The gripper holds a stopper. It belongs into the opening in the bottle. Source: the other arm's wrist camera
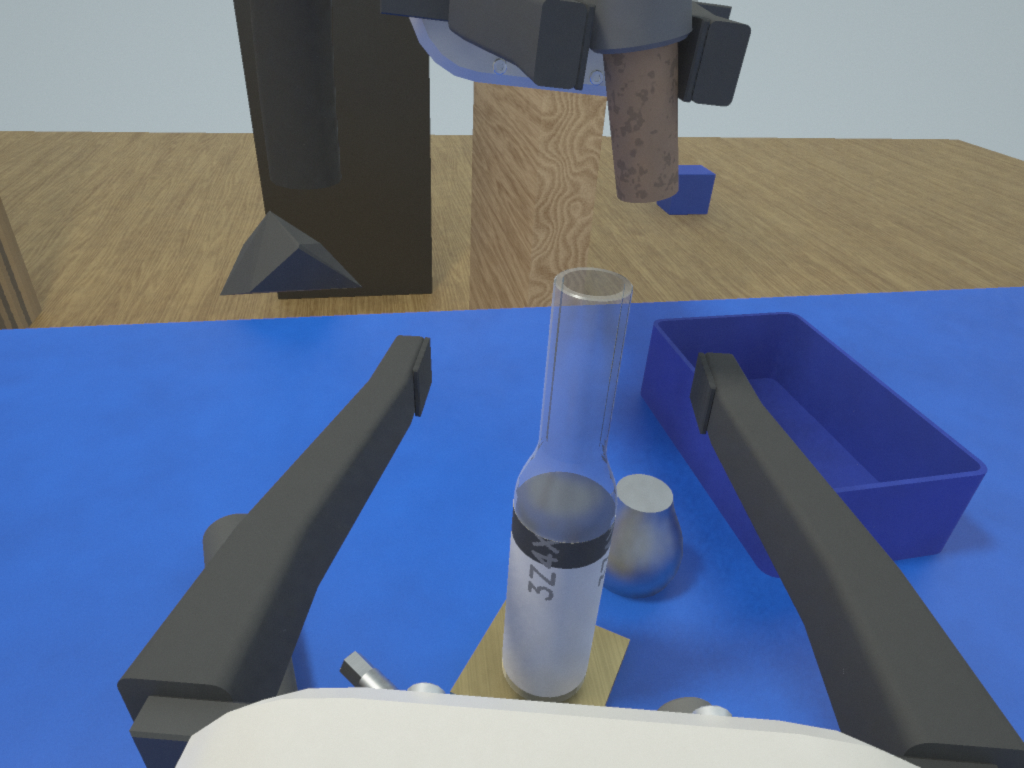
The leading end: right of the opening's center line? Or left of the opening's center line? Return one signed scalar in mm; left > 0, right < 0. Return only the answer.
-9.0
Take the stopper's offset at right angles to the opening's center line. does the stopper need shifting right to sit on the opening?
no
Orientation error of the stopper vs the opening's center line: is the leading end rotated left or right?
Right
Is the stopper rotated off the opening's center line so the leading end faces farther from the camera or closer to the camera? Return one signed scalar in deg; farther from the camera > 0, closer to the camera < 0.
3
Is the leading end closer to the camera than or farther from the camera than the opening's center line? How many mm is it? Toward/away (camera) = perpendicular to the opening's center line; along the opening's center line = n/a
5.6 mm farther
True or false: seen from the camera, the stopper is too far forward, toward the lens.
False
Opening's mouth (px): (593, 282)
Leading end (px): (647, 192)
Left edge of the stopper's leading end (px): (617, 195)
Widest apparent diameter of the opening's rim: 63 px
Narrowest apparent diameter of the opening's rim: 25 px
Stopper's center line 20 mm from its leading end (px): (642, 96)
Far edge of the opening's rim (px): (596, 270)
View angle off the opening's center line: 66°
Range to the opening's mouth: 15.9 cm
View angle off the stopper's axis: 71°
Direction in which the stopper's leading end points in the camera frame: [0.16, 0.82, 0.55]
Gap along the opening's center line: 20.4 mm
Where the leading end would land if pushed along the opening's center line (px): (633, 277)
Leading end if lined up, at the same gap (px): (604, 195)
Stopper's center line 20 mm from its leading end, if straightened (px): (663, 95)
